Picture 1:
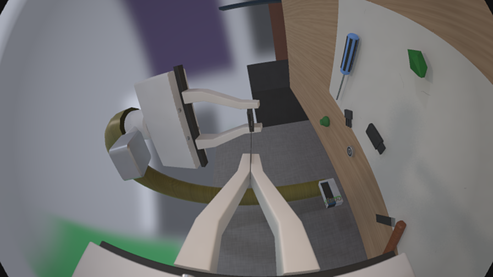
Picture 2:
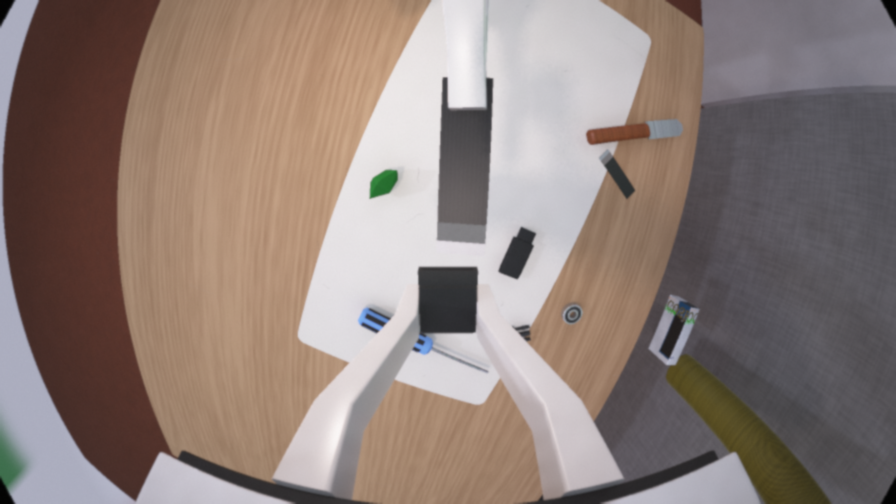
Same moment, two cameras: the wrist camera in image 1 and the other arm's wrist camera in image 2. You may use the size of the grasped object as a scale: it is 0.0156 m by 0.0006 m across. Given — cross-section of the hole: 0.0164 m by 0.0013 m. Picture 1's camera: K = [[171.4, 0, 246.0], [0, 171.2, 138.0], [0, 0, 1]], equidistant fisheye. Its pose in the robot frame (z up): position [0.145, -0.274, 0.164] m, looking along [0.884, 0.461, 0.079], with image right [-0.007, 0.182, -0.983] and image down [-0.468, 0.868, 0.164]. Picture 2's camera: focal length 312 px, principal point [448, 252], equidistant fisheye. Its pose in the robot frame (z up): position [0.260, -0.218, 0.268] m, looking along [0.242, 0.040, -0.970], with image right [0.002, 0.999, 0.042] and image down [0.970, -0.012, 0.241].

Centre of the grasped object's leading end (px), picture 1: [251, 128]
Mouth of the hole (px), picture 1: [250, 122]
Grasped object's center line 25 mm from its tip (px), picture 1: [251, 143]
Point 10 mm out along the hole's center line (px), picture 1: [250, 127]
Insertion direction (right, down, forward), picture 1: [0.04, -0.47, 0.88]
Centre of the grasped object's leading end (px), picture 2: [460, 254]
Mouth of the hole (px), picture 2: [447, 268]
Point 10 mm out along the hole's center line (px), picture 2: [447, 238]
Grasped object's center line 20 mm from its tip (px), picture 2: [463, 192]
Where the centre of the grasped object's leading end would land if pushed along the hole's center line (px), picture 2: [460, 268]
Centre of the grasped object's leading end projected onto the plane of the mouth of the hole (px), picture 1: [251, 126]

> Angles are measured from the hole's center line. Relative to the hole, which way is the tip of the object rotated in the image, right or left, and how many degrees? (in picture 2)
Left, 2.1 degrees

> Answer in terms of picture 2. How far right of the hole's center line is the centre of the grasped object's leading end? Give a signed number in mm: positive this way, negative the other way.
4.0

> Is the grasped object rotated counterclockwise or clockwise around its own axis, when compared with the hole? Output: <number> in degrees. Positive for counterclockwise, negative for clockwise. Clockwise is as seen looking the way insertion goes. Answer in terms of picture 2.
-8.6
